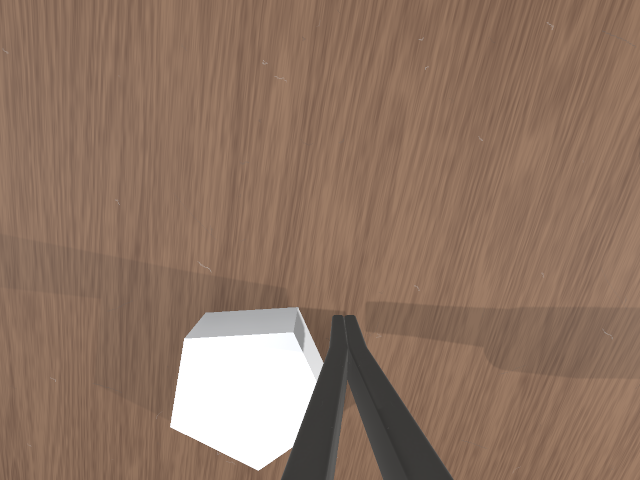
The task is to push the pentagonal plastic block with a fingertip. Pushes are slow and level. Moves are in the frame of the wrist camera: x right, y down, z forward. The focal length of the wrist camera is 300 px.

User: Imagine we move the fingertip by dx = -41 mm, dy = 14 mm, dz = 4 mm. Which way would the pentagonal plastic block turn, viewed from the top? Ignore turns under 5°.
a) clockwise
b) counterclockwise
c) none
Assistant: b

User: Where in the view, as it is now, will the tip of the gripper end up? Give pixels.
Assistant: (261, 356)

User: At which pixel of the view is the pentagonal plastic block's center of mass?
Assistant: (254, 381)

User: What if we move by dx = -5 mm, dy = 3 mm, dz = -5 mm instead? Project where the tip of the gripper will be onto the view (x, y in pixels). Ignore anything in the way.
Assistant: (333, 342)

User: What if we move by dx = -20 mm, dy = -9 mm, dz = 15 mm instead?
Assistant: (305, 306)

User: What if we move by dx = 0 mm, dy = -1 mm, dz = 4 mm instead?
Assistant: (343, 327)

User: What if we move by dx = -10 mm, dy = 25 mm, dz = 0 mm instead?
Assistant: (323, 381)
